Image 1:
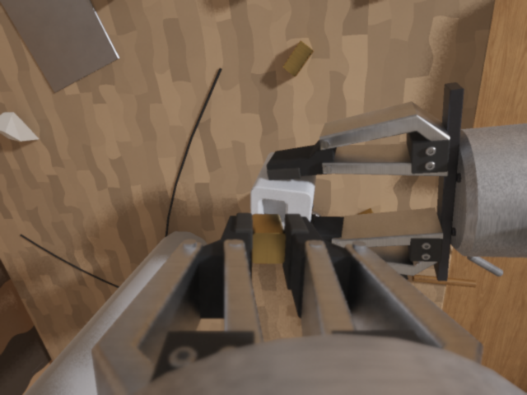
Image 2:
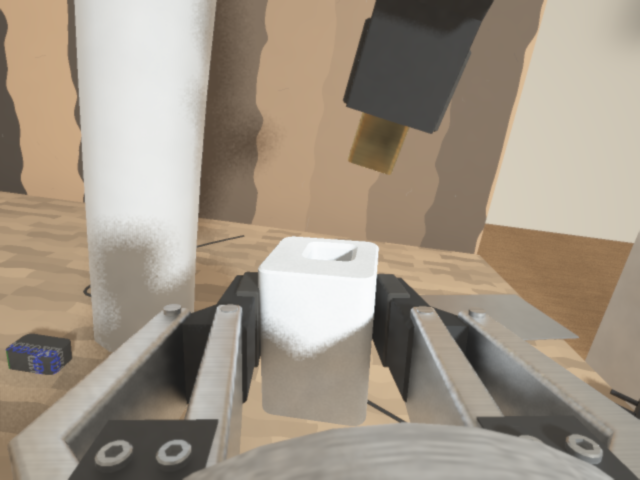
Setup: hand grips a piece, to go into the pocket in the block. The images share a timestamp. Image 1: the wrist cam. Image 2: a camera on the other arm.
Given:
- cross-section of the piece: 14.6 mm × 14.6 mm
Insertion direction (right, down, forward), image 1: [0.20, -0.50, 0.84]
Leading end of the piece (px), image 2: (370,160)
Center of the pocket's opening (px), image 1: (272,212)
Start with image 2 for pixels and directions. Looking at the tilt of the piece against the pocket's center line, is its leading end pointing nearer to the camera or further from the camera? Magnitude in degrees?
15° further
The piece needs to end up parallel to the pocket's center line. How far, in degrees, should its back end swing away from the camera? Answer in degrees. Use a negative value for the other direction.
15
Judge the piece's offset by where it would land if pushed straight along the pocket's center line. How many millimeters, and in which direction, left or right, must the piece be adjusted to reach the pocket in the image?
12.2 mm, left
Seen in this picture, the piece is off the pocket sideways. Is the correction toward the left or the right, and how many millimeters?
Toward the left, 12.2 mm
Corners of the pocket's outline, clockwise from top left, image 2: (313,242), (354,245), (350,260), (305,256)
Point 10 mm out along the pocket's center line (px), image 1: (269,221)
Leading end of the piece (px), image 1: (265,227)
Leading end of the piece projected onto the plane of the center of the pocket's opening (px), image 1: (276,195)
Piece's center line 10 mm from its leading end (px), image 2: (381,131)
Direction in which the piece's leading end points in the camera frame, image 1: [-0.04, -0.27, 0.96]
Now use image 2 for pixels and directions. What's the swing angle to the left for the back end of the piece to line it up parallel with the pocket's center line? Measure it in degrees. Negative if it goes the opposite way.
15
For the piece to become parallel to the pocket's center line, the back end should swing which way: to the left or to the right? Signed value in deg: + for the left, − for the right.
15
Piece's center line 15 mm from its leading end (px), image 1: (267,238)
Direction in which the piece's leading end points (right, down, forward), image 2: [-0.25, 0.80, 0.55]
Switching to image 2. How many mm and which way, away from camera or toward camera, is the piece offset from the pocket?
2.8 mm toward the camera.
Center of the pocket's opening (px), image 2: (330,250)
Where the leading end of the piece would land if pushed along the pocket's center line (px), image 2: (364,255)
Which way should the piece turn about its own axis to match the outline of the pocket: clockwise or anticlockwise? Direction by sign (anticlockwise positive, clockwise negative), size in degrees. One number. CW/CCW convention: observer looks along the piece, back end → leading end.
-1
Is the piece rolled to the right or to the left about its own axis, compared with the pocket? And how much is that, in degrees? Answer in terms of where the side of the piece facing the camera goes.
1° right
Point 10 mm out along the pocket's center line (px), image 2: (331,224)
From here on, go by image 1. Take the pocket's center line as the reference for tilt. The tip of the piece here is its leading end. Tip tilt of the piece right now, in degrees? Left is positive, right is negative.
+9°
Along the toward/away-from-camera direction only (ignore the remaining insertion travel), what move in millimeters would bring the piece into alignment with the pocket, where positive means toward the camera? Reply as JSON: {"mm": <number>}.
{"mm": -12.5}
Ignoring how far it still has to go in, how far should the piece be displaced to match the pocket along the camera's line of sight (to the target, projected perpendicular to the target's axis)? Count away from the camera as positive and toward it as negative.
+12.5 mm
